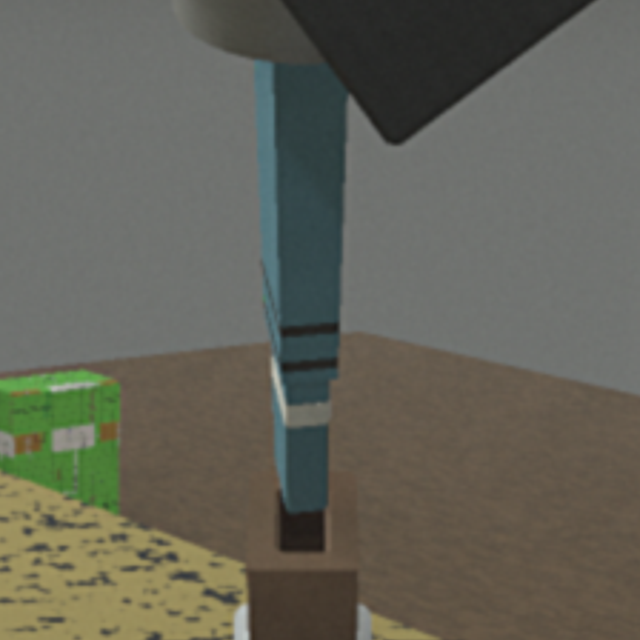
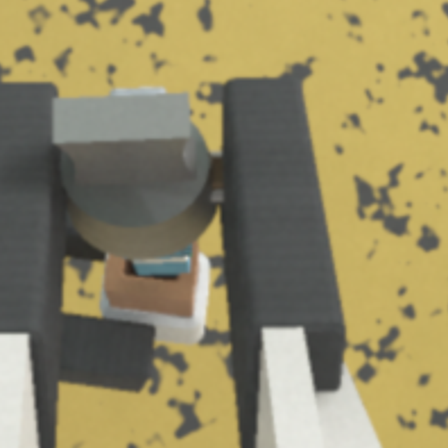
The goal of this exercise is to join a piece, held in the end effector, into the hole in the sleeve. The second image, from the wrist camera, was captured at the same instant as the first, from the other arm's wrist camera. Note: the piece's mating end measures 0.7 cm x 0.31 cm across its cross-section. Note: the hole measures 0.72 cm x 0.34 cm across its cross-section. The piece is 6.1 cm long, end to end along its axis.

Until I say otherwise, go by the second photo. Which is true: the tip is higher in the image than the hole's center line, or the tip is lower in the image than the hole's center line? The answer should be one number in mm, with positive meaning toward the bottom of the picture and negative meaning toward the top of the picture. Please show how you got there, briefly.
Tip at (163, 263), hole at (151, 265)
Gap along the axis ≈ 2.0 mm
Pushed straight in, it lands at (163, 266)
Its miss has a component of 0.5 px toward the bottom of the picture
Scale that way ≈ 7.38 px/mm
Offset = 0.5 / 7.38 = 0.1 mm
=> +0.1
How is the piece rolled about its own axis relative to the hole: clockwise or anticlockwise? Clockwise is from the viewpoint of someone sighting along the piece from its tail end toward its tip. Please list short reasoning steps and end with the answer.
Across its tip, its midline runs from (137, 264) to (189, 262)
Matched to the hole, that would run from (137, 260) to (189, 265)
So it's rolled about 9° anticlockwise
=> anticlockwise
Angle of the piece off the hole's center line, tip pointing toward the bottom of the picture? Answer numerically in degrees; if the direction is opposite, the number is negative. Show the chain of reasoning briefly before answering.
Tip at (163, 263)
50 mm back along its center line: (132, 154)
If it were straight, that would be at (150, 158)
The difference has a component of 3.9 px toward the top of the picture
At about 9.87 px/mm, that's 3.9 / 9.87 = 0.4 mm
Its tail end leans asin(0.4 / 50) = 0° that way
=> 0
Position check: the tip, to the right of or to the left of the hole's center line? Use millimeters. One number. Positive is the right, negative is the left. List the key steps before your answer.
Tip at (163, 263), hole at (151, 265)
Gap along the axis ≈ 2.0 mm
Pushed straight in, it lands at (163, 266)
Its miss has a component of 12.7 px to the right
Scale that way ≈ 7.45 px/mm
Offset = 12.7 / 7.45 = 1.7 mm
=> +1.7
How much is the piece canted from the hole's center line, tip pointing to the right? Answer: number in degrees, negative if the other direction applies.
+2
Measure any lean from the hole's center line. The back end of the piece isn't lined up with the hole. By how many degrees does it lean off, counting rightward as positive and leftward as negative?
-2°
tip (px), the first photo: (300, 483)
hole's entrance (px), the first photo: (302, 519)
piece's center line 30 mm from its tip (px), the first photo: (298, 98)
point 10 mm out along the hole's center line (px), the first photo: (302, 405)
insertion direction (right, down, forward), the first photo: [0.00, 0.74, 0.68]
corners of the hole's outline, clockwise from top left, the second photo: (126, 250), (179, 256), (176, 281), (122, 274)
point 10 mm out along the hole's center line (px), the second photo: (148, 249)
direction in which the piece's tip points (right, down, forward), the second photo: [0.06, 0.31, 0.95]
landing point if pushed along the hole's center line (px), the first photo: (300, 505)
